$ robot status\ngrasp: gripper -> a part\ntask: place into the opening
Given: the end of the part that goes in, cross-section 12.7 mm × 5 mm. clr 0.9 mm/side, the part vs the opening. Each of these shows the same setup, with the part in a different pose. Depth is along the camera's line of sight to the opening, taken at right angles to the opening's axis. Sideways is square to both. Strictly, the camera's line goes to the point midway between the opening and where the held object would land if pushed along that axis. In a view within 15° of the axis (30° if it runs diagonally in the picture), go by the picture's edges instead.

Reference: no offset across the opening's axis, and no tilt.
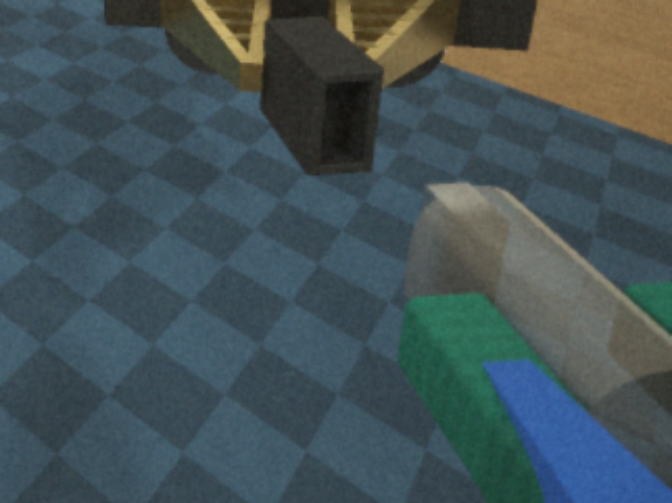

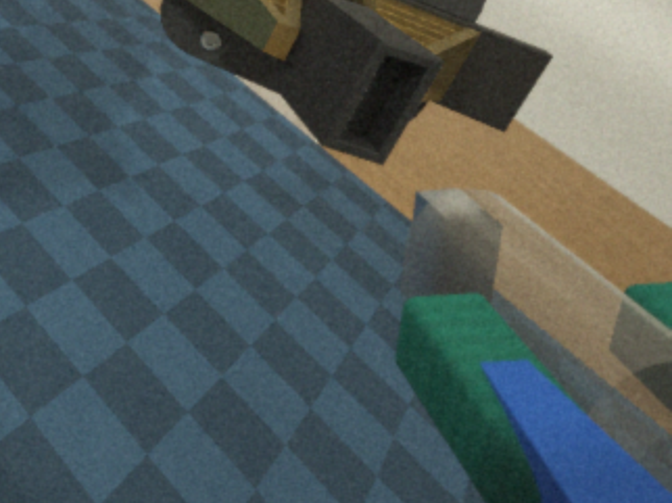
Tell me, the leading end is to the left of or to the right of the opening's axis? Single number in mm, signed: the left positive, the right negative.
+7
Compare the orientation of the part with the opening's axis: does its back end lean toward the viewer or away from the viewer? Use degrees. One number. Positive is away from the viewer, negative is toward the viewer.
-1
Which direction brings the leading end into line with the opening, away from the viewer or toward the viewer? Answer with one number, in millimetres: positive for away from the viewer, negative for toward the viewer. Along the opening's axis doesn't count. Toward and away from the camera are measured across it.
-3
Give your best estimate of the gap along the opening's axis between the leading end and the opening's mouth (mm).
20 mm

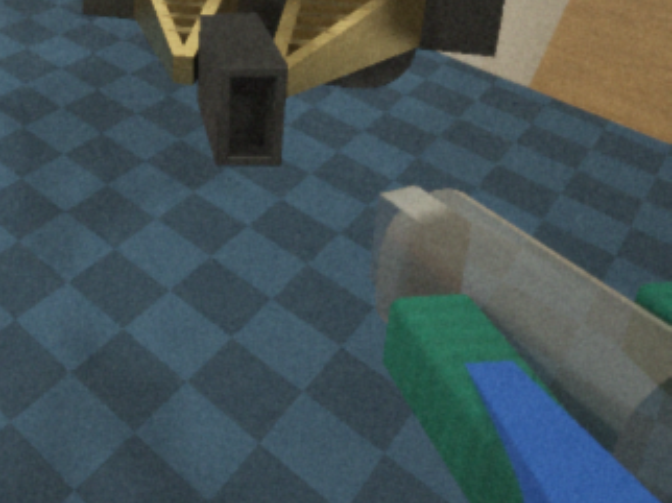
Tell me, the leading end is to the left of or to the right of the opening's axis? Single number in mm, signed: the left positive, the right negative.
-10
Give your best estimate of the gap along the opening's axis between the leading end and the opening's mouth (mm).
29 mm

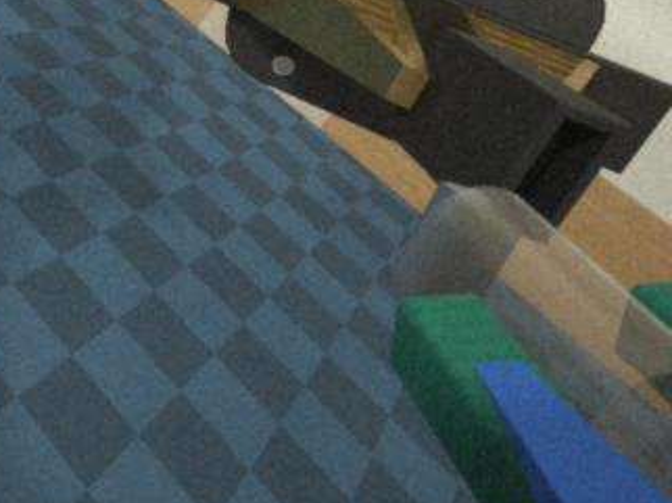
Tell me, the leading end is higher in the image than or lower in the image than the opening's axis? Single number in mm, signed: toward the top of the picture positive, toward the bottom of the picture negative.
-14
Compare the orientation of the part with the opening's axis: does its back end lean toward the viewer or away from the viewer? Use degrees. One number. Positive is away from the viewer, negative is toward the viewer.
-1
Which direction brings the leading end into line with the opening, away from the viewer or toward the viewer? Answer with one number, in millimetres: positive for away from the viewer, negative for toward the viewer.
+6
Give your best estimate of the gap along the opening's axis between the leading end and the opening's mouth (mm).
1 mm
